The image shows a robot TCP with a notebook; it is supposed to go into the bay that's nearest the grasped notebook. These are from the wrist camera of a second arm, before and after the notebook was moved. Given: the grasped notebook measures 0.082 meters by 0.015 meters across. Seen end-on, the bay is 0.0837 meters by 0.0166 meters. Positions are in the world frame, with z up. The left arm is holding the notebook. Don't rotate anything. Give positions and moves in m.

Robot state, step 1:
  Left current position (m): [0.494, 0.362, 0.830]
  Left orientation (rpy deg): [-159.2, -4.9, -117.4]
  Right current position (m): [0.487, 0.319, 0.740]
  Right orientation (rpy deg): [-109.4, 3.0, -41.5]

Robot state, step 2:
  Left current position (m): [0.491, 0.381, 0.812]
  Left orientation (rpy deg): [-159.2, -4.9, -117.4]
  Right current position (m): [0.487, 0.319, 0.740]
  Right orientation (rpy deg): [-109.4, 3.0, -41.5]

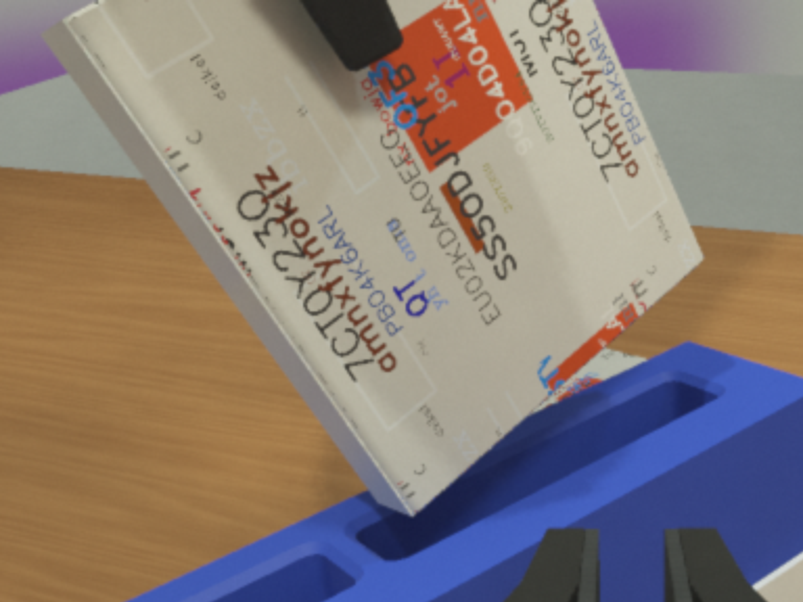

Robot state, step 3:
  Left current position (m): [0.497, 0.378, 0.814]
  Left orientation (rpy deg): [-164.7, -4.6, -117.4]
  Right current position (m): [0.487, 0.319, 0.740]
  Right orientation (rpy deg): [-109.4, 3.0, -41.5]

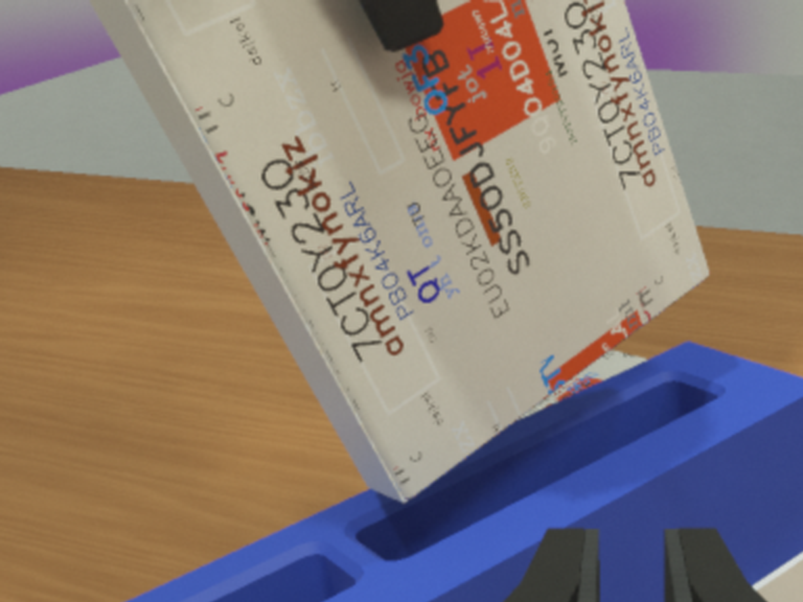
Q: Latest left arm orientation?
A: [-164.7, -4.6, -117.4]
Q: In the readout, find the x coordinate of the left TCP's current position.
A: 0.497 m
